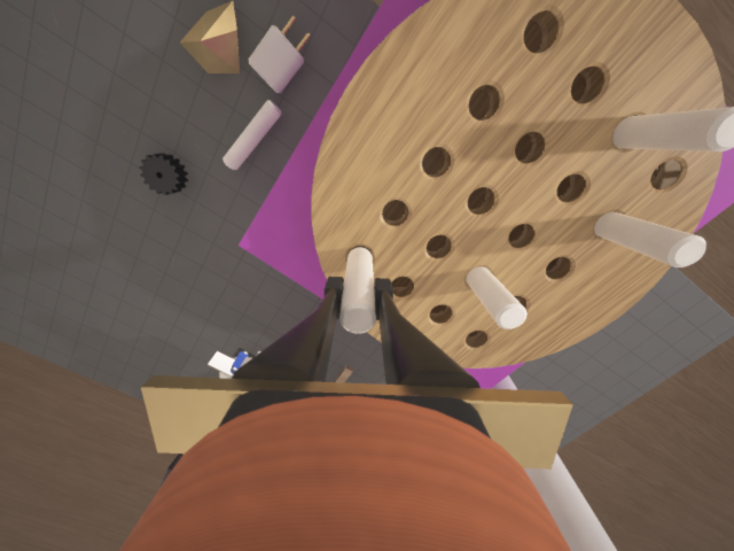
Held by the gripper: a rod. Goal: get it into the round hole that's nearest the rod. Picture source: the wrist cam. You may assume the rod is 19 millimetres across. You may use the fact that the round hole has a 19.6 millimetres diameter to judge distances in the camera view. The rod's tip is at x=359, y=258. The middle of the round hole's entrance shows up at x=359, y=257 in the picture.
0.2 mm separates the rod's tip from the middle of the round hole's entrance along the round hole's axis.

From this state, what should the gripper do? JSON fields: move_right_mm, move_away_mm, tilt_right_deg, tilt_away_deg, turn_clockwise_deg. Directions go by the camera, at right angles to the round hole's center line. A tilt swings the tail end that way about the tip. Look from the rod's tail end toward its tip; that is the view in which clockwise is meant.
{"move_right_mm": 0.0, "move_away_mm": 0.0, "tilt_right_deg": 0, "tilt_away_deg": 0, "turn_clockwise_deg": 0}
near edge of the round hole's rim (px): x=360, y=246
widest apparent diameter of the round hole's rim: 25 px
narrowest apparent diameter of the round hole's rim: 23 px
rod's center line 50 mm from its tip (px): x=358, y=287
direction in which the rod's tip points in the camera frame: [0.03, -0.42, 0.91]
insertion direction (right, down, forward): [0.03, -0.42, 0.91]
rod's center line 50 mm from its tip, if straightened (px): x=358, y=287
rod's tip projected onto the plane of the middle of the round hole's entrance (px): x=359, y=257
